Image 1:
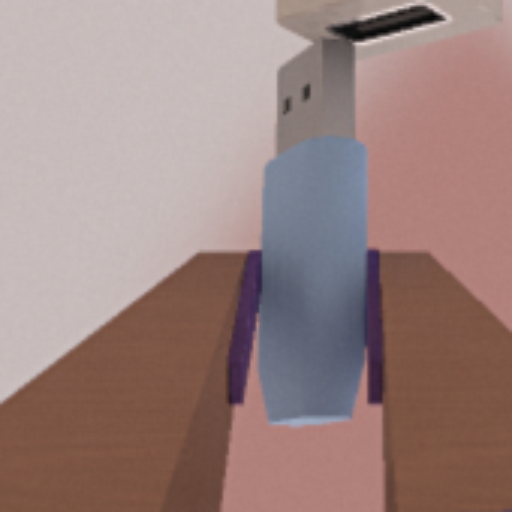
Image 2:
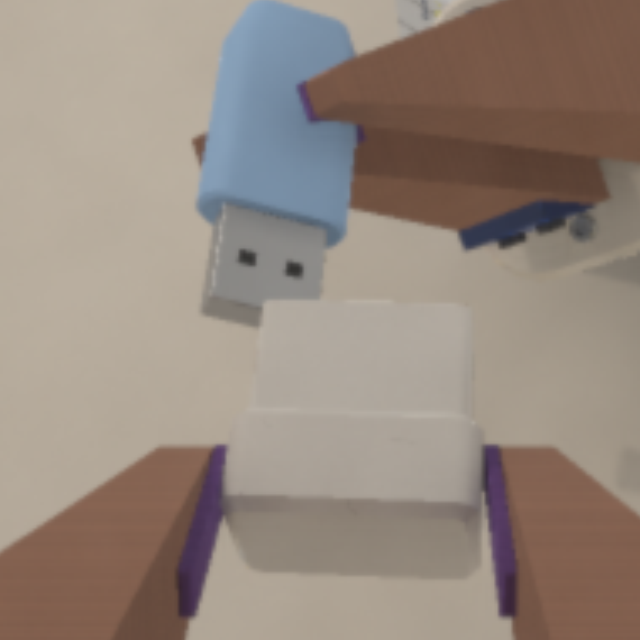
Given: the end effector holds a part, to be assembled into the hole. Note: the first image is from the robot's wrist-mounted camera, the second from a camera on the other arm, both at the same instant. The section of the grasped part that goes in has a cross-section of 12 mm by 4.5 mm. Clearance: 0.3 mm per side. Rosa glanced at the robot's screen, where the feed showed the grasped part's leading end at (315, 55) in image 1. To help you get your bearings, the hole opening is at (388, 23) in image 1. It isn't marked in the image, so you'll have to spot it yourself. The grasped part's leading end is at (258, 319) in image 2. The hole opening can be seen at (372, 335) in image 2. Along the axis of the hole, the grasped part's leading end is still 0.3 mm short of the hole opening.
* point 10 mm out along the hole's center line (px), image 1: (385, 109)
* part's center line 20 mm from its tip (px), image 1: (312, 224)
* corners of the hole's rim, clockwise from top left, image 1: (329, 28), (422, 2), (449, 19), (357, 43)
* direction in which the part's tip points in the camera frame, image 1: [0.00, -0.94, 0.34]
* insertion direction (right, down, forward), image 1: [0.03, -0.93, 0.38]
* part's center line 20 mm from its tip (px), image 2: (278, 165)
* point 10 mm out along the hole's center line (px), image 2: (379, 257)
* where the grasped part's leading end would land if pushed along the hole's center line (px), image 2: (258, 321)
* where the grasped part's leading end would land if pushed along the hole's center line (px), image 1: (315, 52)
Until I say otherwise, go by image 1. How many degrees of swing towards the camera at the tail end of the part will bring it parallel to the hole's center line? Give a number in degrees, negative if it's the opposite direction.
2
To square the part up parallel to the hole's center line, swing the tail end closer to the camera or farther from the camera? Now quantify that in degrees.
2° closer
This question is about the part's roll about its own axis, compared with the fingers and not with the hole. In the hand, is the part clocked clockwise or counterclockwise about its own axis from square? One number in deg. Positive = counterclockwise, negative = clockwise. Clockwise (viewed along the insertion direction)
-27
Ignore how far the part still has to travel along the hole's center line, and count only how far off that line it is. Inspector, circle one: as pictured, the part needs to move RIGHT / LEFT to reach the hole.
Right
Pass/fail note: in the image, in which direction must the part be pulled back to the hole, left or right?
Right
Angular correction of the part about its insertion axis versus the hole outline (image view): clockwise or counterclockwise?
clockwise
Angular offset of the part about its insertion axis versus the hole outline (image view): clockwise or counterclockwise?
counterclockwise
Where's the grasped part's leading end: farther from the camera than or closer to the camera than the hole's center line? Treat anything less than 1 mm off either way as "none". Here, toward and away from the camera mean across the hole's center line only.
farther
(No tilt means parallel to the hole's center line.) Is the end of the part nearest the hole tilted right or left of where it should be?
left
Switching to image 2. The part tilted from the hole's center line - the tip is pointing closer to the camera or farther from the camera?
farther
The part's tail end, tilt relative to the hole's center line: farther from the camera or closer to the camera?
closer
